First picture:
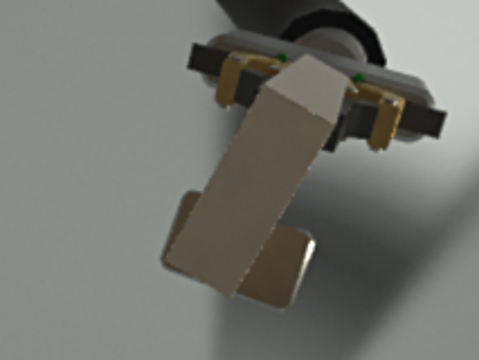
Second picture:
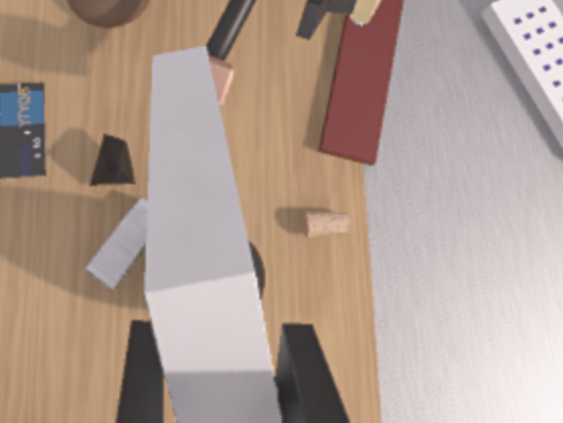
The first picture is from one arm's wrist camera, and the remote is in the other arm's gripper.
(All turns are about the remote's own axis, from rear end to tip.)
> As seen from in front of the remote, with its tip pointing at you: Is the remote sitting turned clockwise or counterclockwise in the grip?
clockwise
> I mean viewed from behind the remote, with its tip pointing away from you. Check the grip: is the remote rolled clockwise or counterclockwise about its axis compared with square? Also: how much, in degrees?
counterclockwise, 14°
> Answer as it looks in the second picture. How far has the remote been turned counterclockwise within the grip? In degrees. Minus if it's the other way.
+14
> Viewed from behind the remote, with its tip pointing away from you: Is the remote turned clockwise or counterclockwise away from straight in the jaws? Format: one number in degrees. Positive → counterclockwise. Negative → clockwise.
+14
